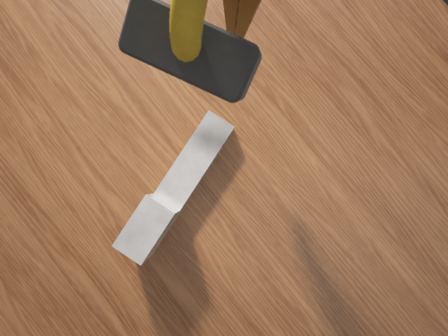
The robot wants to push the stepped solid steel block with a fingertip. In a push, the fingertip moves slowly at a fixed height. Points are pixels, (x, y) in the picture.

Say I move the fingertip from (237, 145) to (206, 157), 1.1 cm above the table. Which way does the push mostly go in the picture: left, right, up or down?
left

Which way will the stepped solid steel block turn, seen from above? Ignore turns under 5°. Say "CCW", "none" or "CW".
CCW
